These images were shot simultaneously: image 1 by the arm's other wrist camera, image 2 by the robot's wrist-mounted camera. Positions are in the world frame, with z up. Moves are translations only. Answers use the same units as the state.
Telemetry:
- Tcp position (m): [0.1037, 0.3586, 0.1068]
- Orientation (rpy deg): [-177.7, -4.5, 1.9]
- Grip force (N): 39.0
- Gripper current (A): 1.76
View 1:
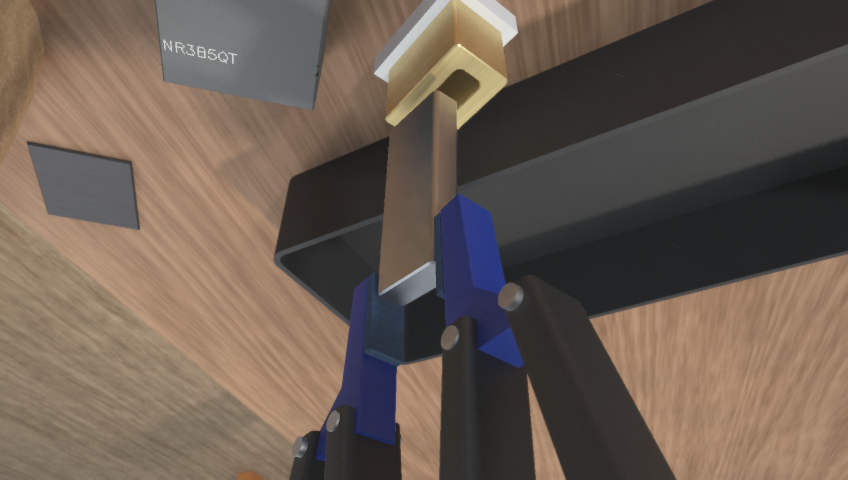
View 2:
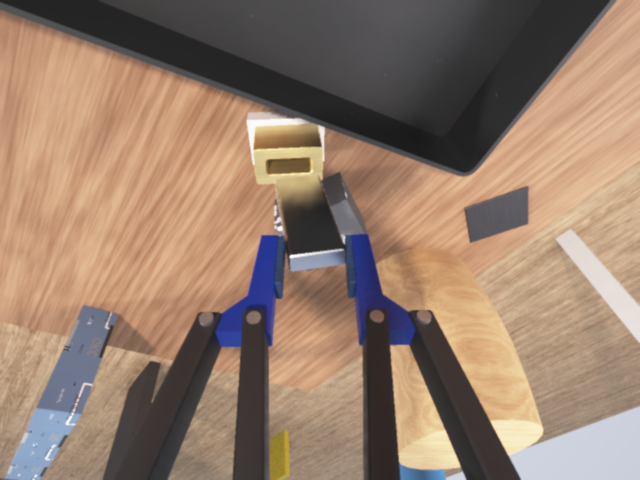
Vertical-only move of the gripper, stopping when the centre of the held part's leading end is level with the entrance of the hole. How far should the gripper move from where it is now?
[0.0000, 0.0000, -0.0078]
